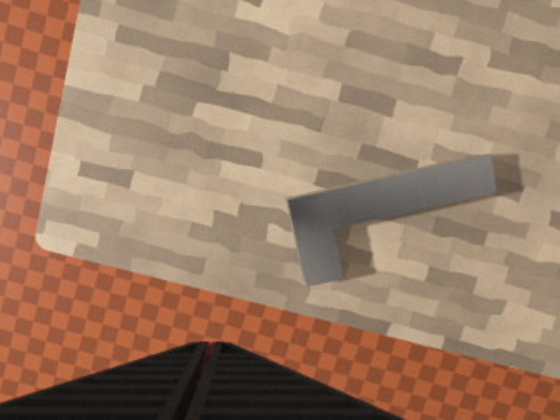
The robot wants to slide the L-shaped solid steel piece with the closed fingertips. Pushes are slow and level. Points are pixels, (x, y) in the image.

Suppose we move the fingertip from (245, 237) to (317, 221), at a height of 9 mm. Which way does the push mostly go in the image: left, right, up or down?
right

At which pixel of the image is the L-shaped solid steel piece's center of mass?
(372, 207)

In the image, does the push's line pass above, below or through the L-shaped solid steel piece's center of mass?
Through it

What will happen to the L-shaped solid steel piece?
It slides along with almost no turn.
